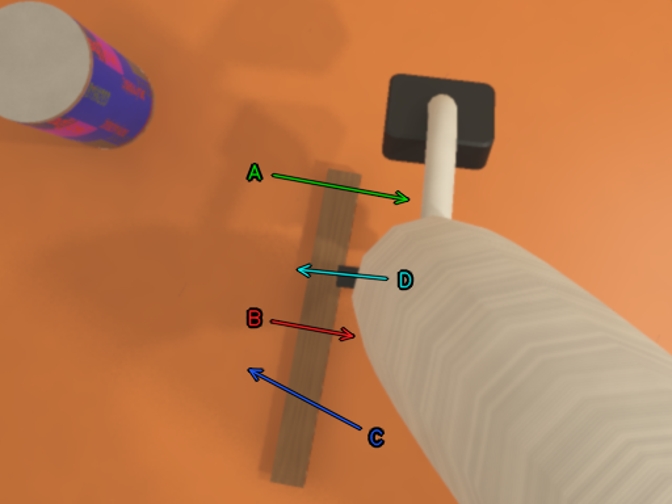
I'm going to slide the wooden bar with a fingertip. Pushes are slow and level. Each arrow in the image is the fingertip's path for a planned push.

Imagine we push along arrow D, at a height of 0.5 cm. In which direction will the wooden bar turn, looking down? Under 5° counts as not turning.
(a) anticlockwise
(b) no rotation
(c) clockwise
a
